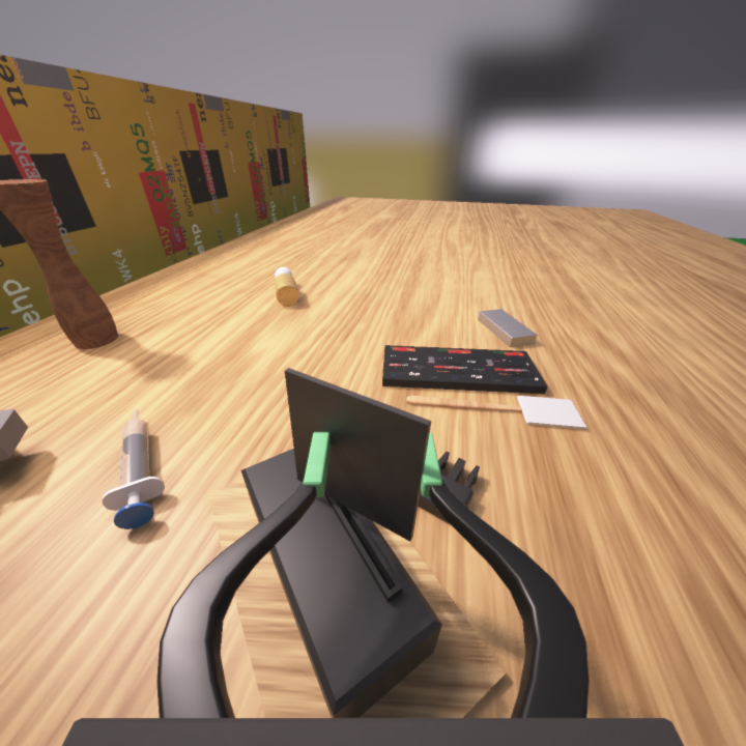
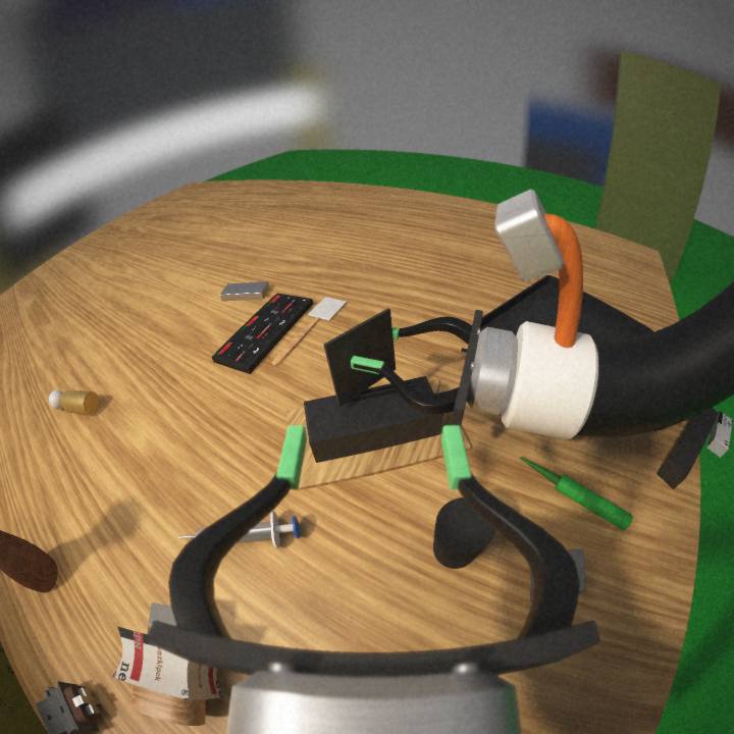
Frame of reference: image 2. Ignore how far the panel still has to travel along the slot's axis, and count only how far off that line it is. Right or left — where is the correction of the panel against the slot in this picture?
Right
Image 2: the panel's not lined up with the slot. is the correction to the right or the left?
to the right
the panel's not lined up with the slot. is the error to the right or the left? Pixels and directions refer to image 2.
to the left
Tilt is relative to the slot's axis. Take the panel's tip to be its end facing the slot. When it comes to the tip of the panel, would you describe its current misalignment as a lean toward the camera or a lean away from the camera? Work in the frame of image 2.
Toward
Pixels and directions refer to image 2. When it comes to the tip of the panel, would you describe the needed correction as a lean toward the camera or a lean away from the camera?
Away
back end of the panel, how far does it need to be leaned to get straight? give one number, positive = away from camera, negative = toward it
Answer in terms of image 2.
-3°
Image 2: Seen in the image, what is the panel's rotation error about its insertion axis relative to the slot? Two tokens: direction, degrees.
anticlockwise 27
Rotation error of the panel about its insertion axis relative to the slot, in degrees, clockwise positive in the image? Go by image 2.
-27
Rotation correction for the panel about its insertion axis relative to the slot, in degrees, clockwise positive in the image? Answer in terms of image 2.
+27
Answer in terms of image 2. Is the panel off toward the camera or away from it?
away
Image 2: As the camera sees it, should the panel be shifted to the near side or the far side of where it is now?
the near side
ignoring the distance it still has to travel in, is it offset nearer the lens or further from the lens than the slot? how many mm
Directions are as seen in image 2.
further from the lens, 1.0 mm
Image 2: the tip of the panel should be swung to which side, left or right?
left
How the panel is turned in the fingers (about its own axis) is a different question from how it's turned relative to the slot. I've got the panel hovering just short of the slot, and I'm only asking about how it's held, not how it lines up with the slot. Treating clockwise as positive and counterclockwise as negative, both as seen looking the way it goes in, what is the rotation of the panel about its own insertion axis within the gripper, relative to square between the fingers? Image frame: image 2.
31°
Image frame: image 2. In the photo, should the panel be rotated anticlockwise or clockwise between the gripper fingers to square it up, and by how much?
It should be rotated 31° anticlockwise between the fingers.
